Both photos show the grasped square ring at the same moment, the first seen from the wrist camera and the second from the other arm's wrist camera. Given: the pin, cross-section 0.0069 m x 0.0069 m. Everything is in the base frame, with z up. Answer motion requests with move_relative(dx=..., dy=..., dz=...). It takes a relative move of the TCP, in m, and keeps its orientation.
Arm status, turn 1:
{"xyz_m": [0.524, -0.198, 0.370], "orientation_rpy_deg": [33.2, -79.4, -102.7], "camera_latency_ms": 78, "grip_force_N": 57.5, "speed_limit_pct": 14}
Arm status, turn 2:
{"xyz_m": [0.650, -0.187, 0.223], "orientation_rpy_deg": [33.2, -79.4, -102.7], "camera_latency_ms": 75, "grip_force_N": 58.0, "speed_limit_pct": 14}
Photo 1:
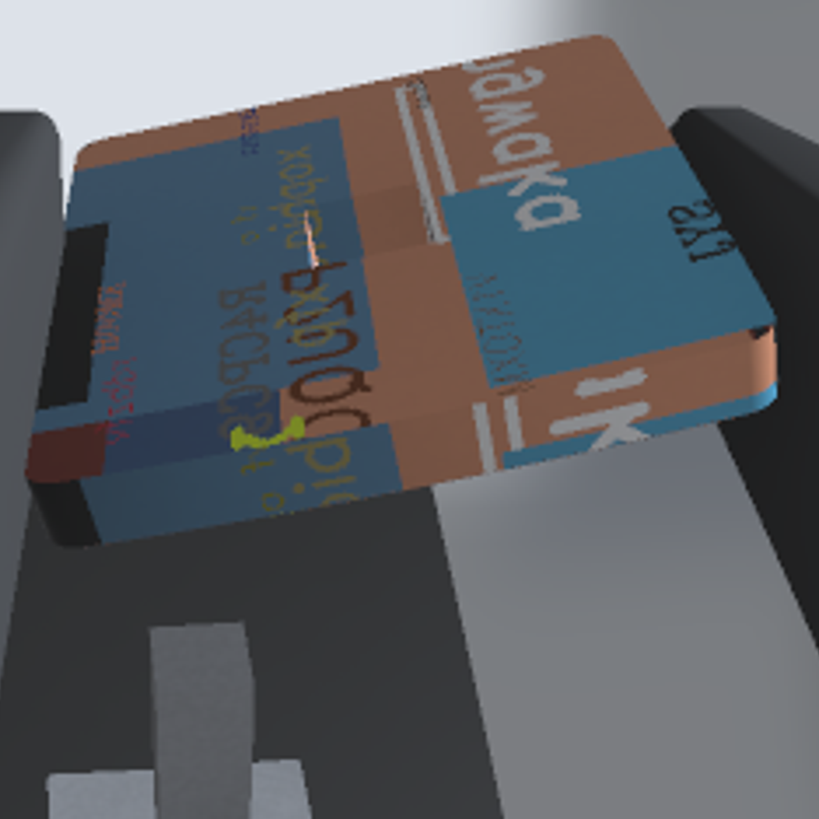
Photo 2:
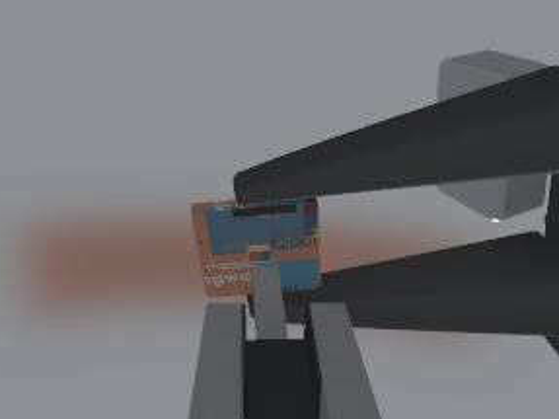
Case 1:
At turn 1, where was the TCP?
[0.524, -0.198, 0.370]
